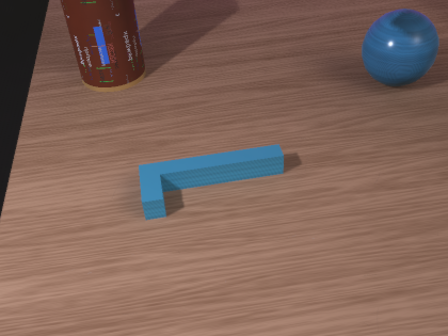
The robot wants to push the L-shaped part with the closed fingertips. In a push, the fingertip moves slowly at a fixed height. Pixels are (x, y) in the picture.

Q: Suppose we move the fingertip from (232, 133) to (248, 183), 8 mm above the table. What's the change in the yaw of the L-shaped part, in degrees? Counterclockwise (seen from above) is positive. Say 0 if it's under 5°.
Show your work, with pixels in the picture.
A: In the picture, it goes mostly down.
The center of mass is at (200, 174).
The push's line passes right of the center of mass.
Pushing down, right of the center of mass, turns it clockwise.
Answer: -40
